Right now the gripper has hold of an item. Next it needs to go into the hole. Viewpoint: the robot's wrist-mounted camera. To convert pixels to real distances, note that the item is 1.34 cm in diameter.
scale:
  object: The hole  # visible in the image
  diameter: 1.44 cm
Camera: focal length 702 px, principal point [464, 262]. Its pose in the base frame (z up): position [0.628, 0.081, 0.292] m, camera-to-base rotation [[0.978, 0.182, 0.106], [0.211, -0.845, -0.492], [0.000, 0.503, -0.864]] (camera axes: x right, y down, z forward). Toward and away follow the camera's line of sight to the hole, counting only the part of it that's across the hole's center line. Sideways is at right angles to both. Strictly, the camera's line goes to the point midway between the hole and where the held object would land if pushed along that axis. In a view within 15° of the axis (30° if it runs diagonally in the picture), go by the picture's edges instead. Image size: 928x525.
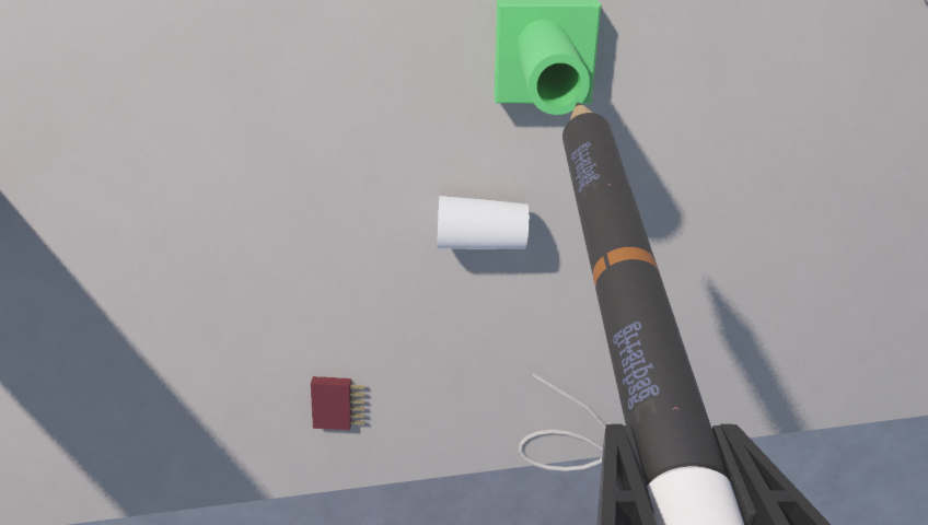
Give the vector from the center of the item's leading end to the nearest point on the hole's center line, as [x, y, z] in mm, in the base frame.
[-2.7, -1.5, 0.0]

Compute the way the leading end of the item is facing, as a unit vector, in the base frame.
[-0.04, 0.16, -0.99]

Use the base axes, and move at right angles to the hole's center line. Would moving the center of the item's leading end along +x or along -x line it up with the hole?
-x

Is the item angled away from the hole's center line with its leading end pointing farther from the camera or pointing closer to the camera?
closer

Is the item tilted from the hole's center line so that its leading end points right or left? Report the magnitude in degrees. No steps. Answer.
right, 4°

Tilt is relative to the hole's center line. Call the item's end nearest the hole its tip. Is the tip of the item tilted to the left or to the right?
The tip is tilted to the right.

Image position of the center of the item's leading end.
[578, 104]

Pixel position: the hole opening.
[558, 84]

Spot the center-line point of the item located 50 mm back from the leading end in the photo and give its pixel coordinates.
[604, 200]

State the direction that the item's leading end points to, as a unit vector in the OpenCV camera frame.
[0.00, -0.64, 0.77]

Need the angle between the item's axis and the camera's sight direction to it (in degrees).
28°

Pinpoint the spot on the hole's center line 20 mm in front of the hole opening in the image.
[566, 104]

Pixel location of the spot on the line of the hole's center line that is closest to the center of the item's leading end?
[568, 107]

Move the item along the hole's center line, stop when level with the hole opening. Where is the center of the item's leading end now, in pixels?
[568, 82]
